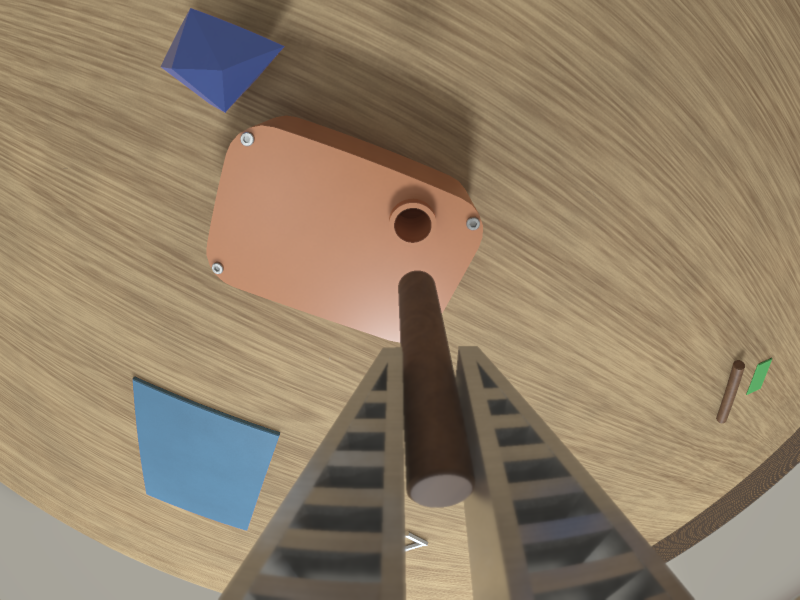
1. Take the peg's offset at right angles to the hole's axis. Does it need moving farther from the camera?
No.

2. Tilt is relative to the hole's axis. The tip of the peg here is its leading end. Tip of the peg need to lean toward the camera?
Yes

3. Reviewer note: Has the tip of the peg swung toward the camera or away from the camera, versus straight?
The tip has swung 2° away from the camera.

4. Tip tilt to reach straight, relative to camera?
2° toward the camera.
